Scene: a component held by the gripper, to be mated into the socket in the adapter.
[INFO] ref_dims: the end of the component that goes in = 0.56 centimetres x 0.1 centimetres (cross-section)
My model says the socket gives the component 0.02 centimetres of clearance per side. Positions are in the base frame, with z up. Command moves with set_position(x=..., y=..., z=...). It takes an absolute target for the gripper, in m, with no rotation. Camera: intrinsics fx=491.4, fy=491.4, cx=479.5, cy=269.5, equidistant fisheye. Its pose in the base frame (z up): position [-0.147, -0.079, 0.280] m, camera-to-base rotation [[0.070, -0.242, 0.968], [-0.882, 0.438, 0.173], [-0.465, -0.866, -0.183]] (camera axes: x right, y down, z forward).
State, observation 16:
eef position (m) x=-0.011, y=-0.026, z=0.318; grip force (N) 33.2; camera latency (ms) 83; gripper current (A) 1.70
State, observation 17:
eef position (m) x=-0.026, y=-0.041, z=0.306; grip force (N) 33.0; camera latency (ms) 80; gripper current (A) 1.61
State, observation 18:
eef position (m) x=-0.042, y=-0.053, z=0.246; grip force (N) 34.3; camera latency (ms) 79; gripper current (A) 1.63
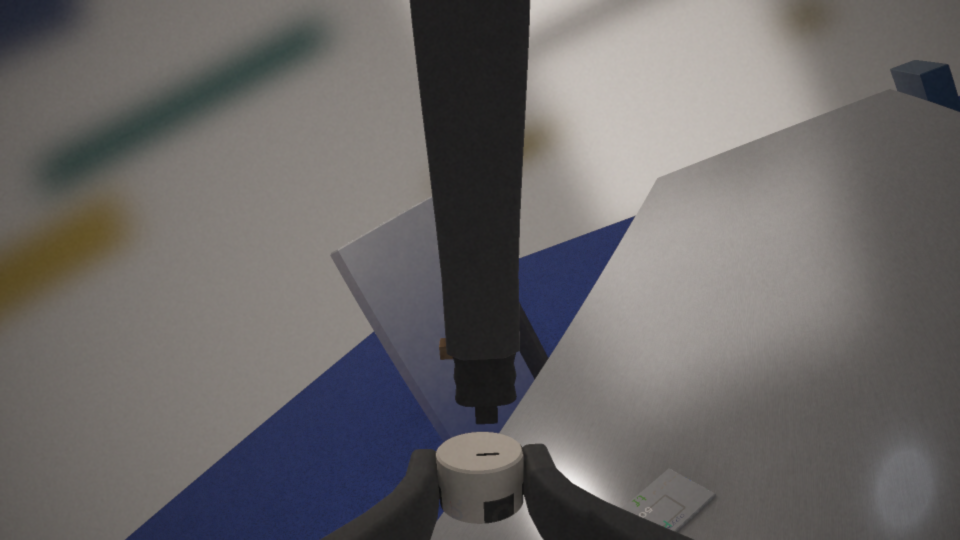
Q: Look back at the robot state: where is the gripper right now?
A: x=-0.042, y=-0.053, z=0.246

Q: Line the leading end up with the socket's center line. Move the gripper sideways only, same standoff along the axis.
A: set_position(x=-0.040, y=-0.053, z=0.246)
